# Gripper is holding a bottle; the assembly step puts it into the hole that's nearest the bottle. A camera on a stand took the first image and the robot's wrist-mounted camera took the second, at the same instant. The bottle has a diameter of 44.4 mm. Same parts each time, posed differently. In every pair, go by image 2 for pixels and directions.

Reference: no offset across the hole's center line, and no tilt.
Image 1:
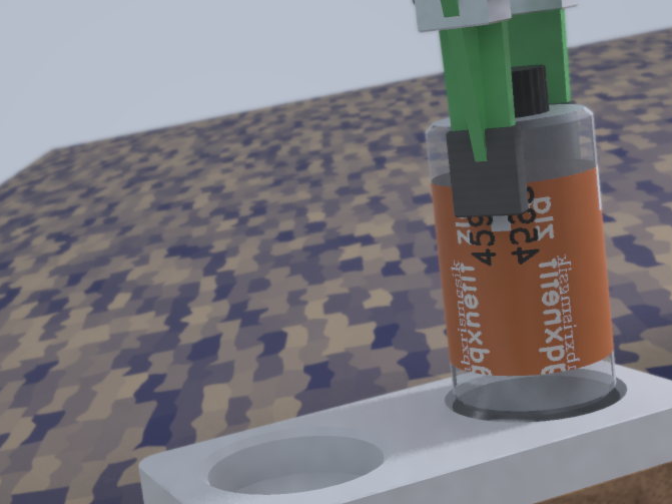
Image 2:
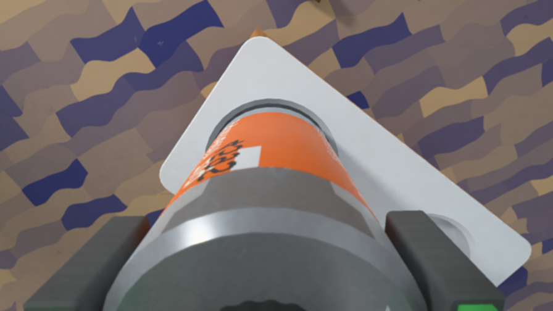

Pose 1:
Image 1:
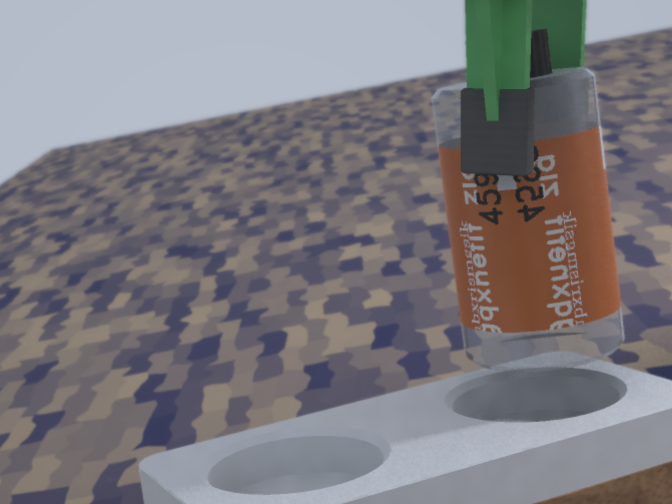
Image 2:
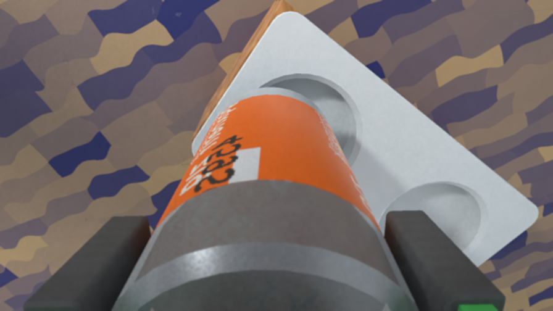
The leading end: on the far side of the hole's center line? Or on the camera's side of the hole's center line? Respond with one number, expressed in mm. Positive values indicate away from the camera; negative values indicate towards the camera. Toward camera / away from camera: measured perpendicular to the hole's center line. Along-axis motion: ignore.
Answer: -1.3
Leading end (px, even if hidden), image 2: (270, 147)

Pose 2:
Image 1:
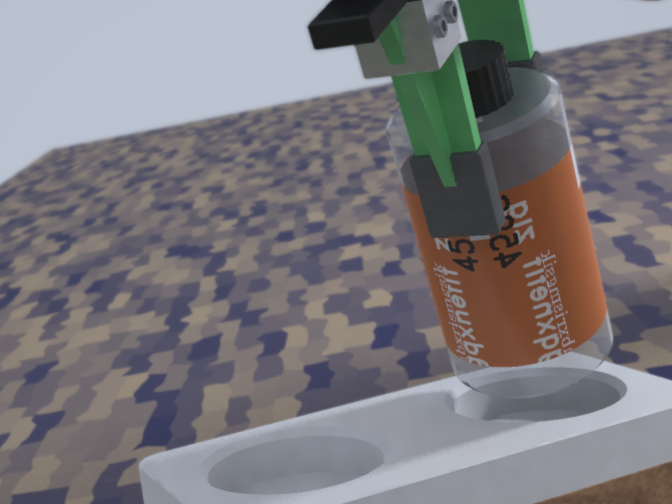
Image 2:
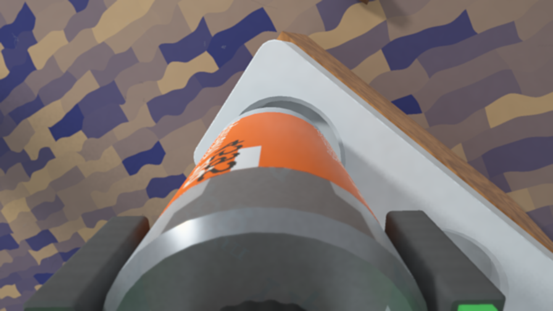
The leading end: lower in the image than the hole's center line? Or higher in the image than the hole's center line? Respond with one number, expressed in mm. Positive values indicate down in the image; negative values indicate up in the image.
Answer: -0.3
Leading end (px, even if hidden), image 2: (271, 166)

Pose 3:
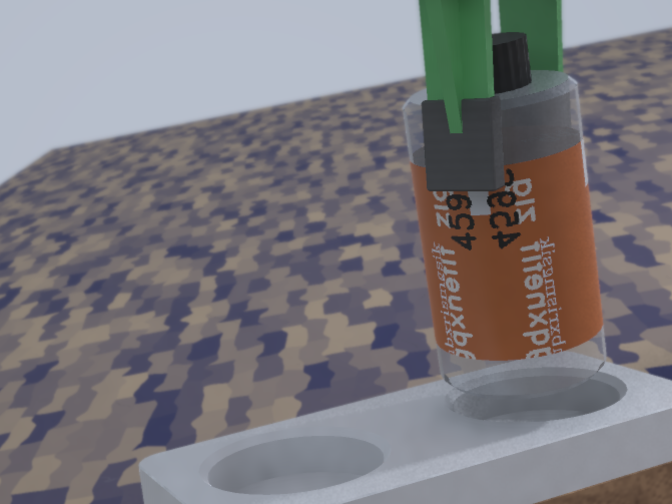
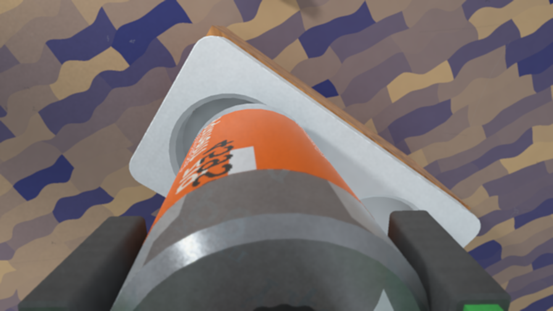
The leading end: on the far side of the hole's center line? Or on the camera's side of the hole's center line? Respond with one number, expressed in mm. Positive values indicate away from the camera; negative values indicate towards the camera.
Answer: -3.5
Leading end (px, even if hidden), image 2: (252, 162)
